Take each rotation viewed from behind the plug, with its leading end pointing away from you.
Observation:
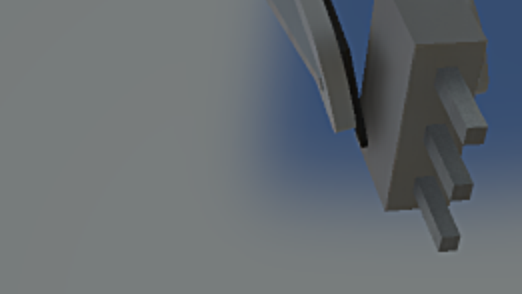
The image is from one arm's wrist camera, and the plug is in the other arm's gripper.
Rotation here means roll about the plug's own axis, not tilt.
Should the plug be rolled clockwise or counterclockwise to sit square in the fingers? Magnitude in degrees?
16° clockwise
